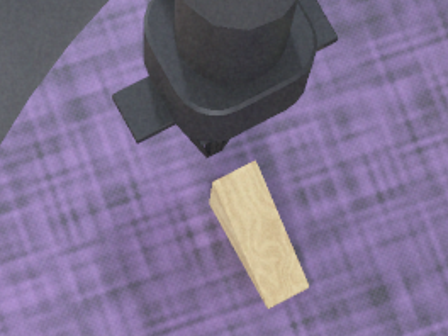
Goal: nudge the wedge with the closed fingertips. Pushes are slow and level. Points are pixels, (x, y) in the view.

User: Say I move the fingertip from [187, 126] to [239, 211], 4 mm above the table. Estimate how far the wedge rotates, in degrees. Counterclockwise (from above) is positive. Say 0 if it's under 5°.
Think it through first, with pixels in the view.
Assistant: In the view, it goes mostly down.
The center of mass is at [252, 223]. Projected to the push's height, it's at [250, 228].
The push's line passes through the center of mass.
Pushing down, through the center of mass, slides it with almost no turn.
Answer: 0
